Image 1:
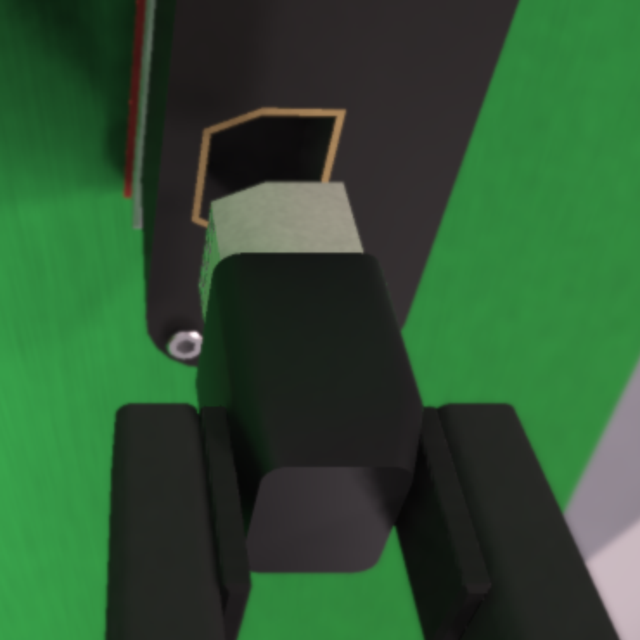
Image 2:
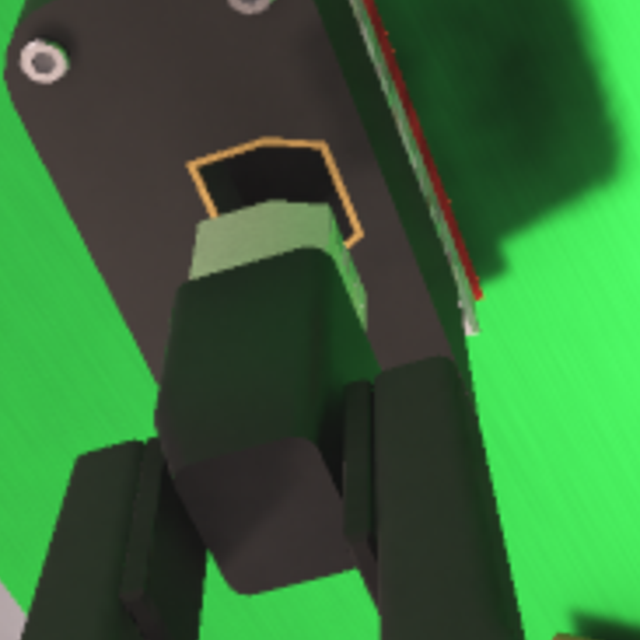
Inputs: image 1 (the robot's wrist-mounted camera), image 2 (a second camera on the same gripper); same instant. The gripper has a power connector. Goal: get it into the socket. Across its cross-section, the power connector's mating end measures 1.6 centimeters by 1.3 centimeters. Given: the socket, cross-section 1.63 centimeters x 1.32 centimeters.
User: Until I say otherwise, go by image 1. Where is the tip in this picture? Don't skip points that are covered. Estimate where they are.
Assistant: x=265, y=243

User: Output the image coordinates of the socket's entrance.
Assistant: x=263, y=178

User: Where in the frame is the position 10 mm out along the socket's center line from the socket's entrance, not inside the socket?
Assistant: x=271, y=234

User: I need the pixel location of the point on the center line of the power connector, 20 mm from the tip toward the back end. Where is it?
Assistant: x=293, y=379

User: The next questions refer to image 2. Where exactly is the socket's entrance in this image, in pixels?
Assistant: x=280, y=209

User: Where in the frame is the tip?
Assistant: x=287, y=266

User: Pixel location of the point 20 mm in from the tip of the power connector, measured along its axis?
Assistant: x=279, y=389

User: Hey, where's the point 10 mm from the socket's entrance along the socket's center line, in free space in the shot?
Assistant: x=280, y=260

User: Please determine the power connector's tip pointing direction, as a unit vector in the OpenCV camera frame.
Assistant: [0.00, -0.50, 0.87]

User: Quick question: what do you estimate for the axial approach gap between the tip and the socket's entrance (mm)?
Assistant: 12

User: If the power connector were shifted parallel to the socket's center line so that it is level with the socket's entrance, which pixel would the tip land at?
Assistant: x=287, y=207

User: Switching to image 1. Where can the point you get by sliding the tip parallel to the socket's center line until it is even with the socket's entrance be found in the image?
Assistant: x=255, y=178

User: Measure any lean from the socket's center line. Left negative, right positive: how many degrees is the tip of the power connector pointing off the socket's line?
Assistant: -2°

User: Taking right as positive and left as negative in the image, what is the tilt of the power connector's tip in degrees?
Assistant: -2°

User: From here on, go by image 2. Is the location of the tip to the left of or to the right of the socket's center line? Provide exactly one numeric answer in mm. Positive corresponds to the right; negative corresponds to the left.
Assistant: 1
